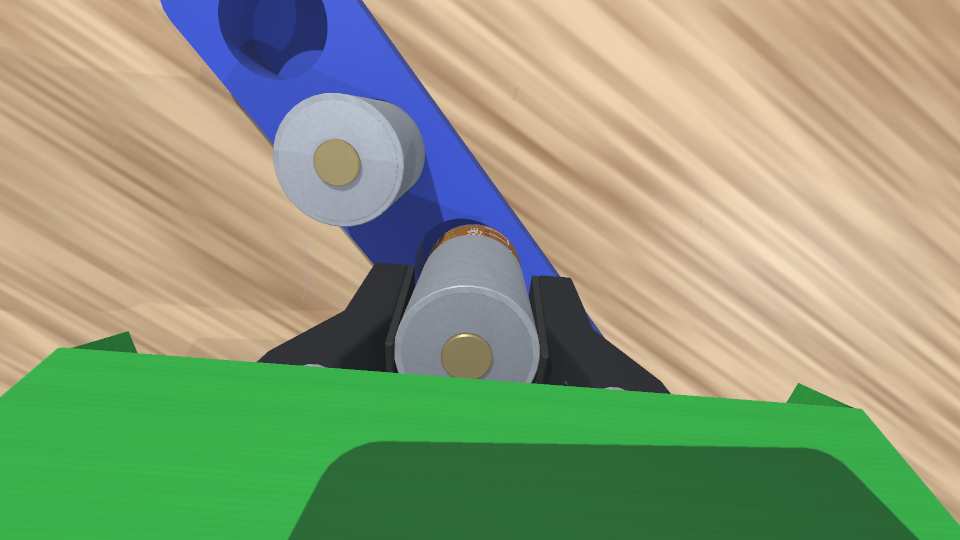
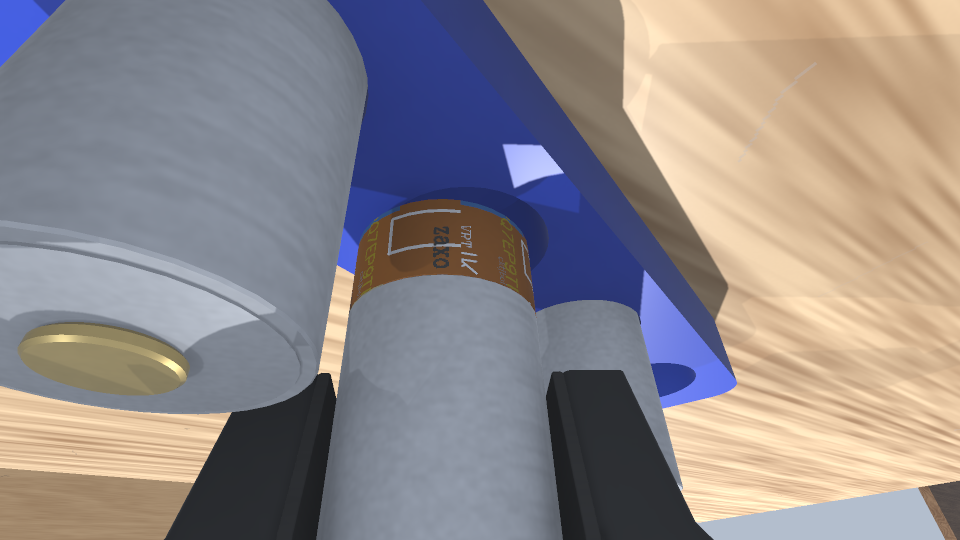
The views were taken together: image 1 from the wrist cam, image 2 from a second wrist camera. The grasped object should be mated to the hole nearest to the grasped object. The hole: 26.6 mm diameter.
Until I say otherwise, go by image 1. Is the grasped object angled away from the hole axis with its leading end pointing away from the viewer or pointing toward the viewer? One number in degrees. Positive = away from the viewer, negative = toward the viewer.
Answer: 0
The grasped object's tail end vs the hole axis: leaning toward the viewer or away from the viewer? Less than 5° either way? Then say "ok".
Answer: ok
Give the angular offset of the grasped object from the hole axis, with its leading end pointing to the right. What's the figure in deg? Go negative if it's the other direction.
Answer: 0
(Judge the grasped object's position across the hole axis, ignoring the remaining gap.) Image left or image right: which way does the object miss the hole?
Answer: Image right
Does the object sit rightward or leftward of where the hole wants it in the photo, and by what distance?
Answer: Rightward, 3.3 mm
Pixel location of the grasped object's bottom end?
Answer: (473,269)
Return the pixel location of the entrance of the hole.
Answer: (462,264)
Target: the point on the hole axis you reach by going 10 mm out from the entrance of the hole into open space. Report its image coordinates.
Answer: (460,276)
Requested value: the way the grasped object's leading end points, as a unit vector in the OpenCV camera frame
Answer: [0.01, -0.30, 0.95]
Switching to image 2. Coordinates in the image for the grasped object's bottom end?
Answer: (444,255)
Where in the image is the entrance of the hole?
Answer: (465,246)
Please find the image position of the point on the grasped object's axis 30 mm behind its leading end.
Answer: (442,457)
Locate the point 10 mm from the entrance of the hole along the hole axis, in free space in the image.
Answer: (466,300)
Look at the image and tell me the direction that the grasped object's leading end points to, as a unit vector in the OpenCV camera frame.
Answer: [-0.04, -0.82, 0.58]
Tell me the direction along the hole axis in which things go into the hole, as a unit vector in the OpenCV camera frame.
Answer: [-0.04, -0.82, 0.58]
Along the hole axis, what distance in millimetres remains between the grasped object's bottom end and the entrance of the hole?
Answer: 2.2 mm
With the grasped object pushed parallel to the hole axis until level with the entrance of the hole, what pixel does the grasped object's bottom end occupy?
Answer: (444,244)
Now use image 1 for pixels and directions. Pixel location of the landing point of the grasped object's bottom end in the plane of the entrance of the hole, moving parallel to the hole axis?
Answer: (473,267)
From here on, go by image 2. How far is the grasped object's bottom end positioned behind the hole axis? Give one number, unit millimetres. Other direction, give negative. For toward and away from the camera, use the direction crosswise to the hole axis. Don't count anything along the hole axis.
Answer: -0.6
